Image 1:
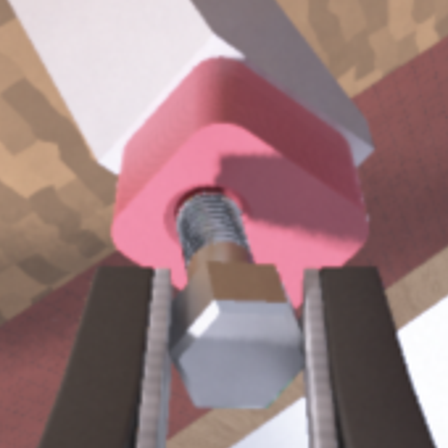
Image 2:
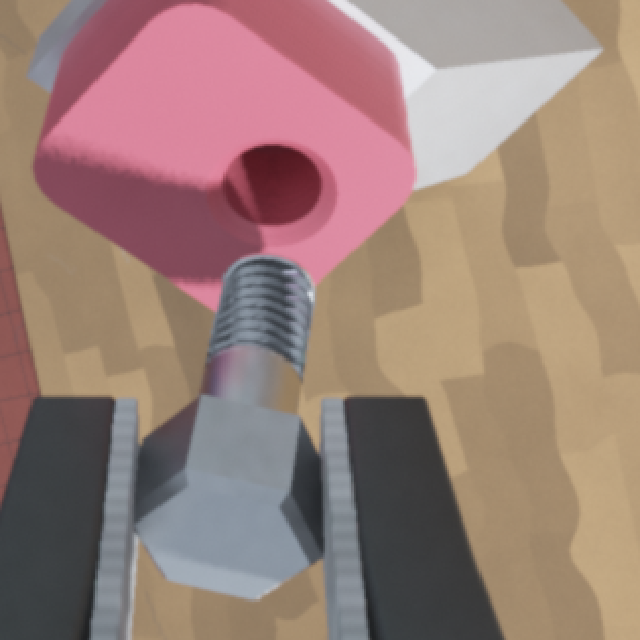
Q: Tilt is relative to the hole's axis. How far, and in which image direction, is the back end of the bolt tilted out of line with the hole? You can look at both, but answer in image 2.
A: 6.9° to the left
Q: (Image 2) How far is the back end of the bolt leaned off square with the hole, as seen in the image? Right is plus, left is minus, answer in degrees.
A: -6.9°
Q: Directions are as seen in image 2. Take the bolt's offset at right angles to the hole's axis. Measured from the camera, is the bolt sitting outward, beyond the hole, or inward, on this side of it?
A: Outward
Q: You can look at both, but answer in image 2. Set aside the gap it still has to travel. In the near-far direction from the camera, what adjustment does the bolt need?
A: Move it nearer the camera.
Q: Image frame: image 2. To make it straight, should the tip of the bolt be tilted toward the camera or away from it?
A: The tip should be tilted 5.6° away from the camera.
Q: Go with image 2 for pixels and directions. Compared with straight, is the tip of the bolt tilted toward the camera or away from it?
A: The tip is tilted 5.6° toward the camera.
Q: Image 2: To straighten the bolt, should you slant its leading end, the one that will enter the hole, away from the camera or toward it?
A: away
